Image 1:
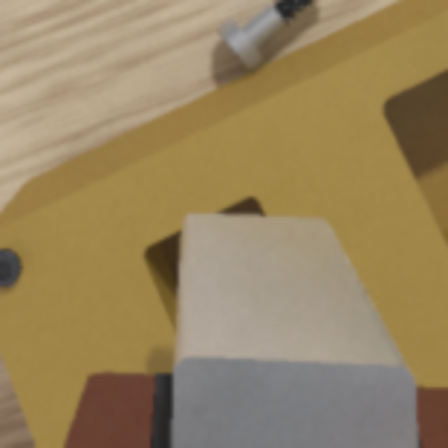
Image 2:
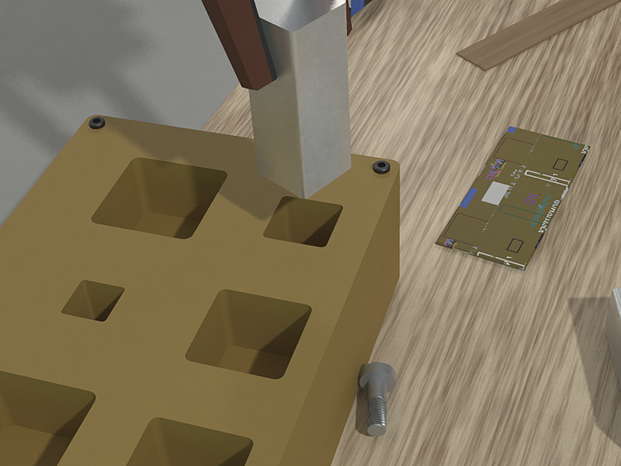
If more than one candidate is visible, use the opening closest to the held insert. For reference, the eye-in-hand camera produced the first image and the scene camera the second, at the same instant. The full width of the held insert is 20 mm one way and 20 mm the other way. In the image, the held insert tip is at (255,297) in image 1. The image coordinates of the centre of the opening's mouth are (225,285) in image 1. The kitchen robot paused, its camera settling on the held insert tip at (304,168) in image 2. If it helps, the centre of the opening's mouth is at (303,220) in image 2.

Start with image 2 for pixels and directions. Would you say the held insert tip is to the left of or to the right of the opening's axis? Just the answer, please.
Right
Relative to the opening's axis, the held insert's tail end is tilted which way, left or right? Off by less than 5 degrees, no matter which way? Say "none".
none
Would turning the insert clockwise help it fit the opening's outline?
No.
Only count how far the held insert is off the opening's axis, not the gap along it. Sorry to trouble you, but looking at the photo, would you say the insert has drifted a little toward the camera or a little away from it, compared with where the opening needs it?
toward
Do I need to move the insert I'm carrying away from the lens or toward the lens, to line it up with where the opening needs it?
I need to move it away from the lens.
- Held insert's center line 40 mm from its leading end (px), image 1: (280,426)
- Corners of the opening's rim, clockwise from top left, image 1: (140,249), (255,193), (313,320), (195,380)
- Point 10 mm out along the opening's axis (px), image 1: (228,305)
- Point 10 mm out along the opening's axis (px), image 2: (301,195)
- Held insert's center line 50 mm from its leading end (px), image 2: (293,15)
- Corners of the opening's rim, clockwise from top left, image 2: (283,195), (344,205), (325,248), (261,236)
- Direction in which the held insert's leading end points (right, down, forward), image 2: [0.05, 0.74, 0.67]
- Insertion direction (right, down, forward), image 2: [0.05, 0.74, 0.67]
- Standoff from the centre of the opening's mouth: 25 mm
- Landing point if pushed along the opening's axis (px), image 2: (309,233)
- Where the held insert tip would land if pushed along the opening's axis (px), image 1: (246,248)
